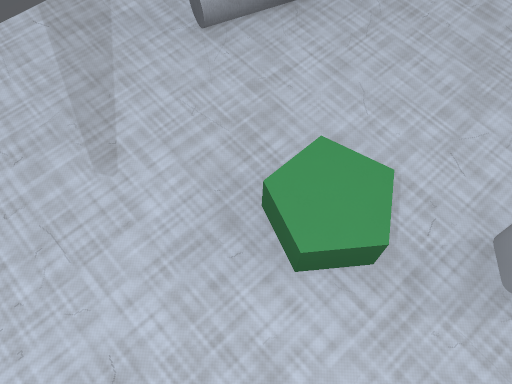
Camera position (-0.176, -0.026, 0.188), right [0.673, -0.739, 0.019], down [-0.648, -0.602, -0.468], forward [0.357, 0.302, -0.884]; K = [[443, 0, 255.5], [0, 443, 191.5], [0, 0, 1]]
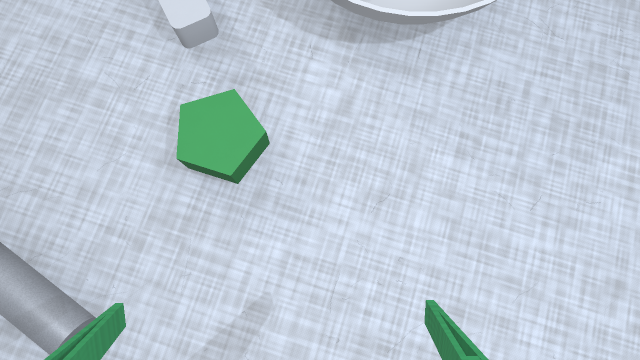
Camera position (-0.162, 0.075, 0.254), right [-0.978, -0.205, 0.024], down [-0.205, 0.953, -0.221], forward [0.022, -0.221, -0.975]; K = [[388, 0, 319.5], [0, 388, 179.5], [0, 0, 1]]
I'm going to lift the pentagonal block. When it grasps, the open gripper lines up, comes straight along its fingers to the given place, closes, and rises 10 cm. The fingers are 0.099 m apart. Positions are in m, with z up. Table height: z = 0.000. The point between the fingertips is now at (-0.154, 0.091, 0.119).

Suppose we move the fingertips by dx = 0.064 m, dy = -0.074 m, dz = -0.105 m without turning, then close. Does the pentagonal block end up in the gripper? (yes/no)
yes

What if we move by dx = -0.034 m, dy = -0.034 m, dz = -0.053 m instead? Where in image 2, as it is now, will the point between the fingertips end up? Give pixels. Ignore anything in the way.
(370, 243)

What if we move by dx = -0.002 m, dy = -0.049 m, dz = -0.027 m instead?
(313, 188)

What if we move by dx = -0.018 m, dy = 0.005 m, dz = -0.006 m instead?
(324, 336)

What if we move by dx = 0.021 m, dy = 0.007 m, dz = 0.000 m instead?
(208, 322)

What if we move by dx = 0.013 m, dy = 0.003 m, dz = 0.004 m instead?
(234, 315)

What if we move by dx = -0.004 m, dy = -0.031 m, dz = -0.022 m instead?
(307, 230)
